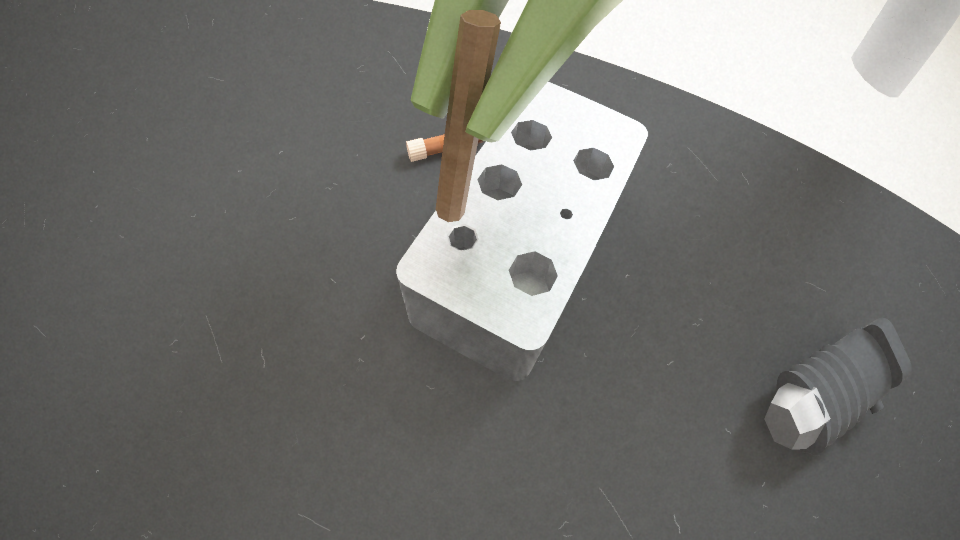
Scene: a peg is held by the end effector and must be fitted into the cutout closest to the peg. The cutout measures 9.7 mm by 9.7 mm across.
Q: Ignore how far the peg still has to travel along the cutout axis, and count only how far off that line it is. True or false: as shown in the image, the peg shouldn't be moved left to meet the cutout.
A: True
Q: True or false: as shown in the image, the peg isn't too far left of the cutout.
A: False
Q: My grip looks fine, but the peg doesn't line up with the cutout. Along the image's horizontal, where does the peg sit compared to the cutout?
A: To the left of it.
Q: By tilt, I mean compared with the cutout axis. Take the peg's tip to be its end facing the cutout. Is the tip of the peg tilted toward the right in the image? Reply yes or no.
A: no
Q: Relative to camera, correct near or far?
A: Near
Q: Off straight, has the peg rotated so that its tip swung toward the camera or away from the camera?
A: Toward the camera
